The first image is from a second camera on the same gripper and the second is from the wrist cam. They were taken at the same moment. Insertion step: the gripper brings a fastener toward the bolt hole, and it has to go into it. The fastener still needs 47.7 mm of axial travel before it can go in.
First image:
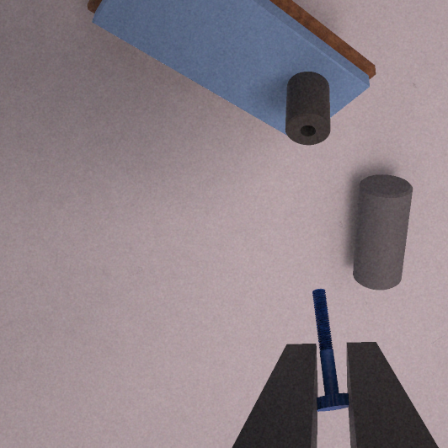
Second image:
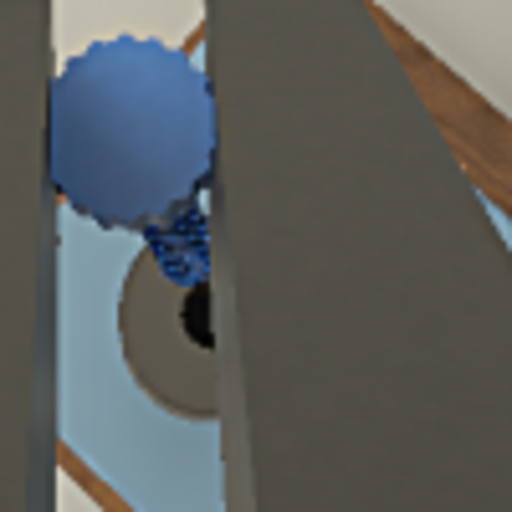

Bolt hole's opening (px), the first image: (307, 130)
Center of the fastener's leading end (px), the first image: (318, 290)
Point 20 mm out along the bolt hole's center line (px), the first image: (307, 189)
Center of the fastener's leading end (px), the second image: (187, 254)
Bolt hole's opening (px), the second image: (213, 314)
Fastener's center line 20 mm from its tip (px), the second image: (140, 154)
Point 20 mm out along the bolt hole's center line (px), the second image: (223, 293)
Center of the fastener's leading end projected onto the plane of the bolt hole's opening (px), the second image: (173, 314)
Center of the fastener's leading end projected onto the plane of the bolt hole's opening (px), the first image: (317, 130)
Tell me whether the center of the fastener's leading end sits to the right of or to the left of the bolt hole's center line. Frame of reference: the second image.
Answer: Left
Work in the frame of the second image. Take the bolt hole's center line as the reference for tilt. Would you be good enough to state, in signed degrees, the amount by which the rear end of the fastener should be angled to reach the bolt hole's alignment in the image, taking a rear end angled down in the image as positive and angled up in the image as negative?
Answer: +7°
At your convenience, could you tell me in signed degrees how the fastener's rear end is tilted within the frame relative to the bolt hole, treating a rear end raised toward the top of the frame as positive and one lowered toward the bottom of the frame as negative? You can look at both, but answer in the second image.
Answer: +7°
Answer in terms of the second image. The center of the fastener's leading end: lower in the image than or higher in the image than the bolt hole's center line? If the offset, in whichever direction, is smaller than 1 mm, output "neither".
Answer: neither
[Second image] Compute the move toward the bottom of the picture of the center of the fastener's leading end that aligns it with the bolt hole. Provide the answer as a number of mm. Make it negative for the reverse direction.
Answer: 0.0
